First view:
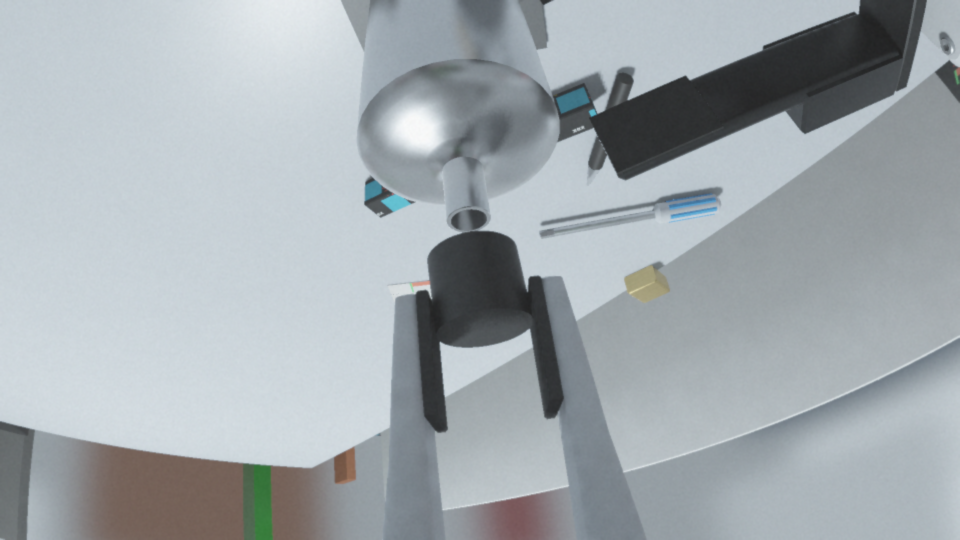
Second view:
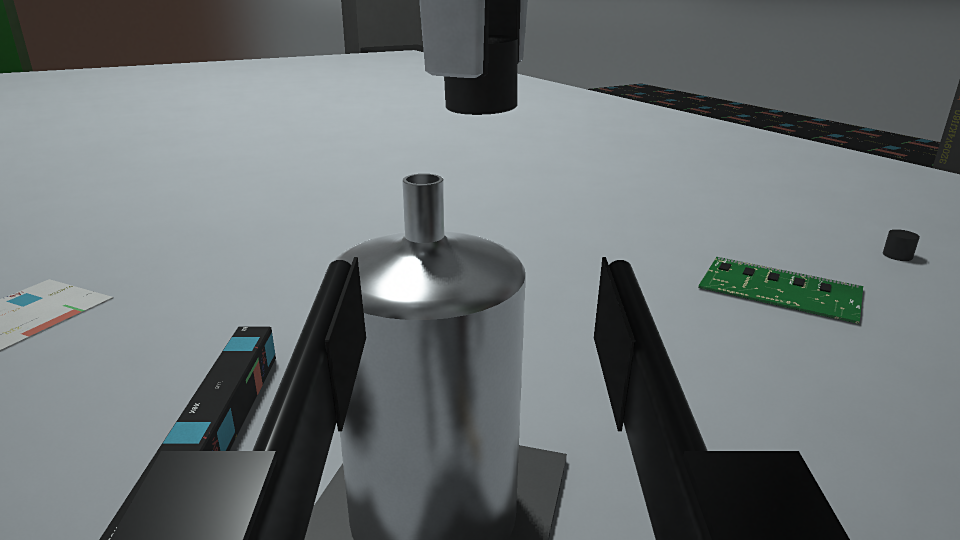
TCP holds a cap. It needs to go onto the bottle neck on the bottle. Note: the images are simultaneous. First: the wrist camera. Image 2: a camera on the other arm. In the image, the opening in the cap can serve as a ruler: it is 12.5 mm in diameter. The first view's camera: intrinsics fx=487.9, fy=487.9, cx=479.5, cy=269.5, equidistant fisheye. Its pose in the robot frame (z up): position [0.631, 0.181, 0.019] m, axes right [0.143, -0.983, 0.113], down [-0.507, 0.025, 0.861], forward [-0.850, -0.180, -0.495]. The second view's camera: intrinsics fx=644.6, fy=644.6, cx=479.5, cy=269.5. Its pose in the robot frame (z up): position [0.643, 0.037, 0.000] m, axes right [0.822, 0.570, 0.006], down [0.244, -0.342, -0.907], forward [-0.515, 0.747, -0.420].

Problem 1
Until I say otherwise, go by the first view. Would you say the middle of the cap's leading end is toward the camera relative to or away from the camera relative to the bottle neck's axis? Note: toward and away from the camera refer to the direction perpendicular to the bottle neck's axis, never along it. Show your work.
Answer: The first view: leading end at (472, 255), bottle neck at (469, 220)
The second view: leading end at (481, 106), bottle neck at (422, 179)
Let g be the gap along the axis, d the offset away from the first view's camera, and s the offset to the right in the first view
s ≈ -0.2 mm
In the first view it looks 6.6 mm out along the axis: 0.81 g + 0.58 d = 6.6
In the second view it looks 14.6 mm across the axis (right is positive): -0.88 d - 0.48 s = 14.6
Solving: g = 19.9 mm, d = -16.5 mm
=> Toward
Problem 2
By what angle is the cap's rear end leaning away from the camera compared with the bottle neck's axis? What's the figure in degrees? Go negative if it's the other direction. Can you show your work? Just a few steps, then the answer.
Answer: If it were straight, the cap would be seen about 58° from end-on
It's seen about 60° from end-on
Its rear end leans 60 - 58 = 2° away from the camera, so its leading end points toward the camera
=> 2
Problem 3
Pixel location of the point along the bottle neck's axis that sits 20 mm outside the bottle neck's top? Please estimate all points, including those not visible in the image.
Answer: (478, 294)
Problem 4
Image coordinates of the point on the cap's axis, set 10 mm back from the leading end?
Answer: (480, 302)
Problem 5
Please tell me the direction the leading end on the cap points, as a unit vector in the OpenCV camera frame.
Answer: [-0.16, -0.87, 0.48]
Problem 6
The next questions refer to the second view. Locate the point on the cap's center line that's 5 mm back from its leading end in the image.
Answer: (481, 85)
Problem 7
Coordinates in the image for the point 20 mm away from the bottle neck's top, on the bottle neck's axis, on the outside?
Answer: (420, 101)
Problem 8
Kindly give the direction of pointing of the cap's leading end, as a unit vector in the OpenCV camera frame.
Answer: [0.03, 0.89, 0.45]
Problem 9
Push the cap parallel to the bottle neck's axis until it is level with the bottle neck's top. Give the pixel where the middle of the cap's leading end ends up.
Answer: (481, 186)
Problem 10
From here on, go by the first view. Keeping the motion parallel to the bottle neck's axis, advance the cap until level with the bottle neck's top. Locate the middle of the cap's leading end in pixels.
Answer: (462, 175)
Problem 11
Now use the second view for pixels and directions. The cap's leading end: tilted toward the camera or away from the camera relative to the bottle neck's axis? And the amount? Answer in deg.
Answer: 2° away
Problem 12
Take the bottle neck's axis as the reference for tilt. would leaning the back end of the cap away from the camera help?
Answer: yes
